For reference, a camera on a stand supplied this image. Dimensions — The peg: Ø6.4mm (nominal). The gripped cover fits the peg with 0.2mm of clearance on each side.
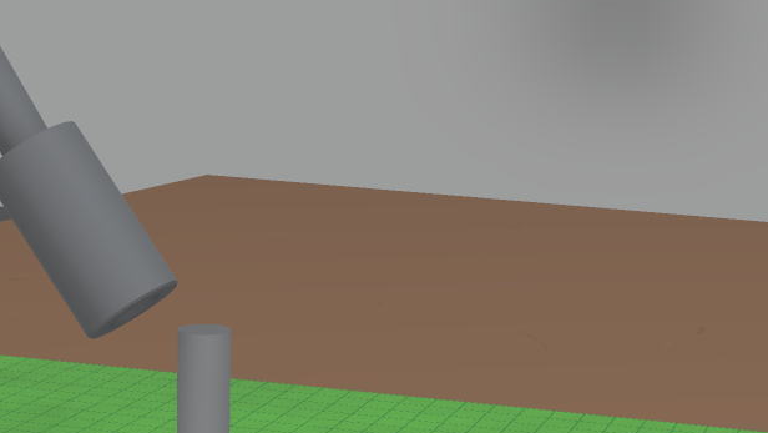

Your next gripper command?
Swing the gripped cover's upper end 33° to the right and 19° nearer to the camera, pivoting on its lower end. Shift the gripped cover 8.2 mm to the right and 7.3 mm further from the camera. Then slide it straight on.

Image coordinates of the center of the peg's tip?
[204, 329]

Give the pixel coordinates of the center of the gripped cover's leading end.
[134, 311]

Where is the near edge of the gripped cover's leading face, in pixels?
[125, 309]

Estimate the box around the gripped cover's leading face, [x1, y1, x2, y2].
[89, 282, 178, 340]

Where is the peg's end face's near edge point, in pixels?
[204, 335]

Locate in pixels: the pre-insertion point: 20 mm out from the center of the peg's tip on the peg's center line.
[206, 163]

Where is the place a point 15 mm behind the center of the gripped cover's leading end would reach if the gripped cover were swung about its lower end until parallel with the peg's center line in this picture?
[135, 182]

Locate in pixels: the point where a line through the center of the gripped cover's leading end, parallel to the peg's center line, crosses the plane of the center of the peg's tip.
[134, 342]
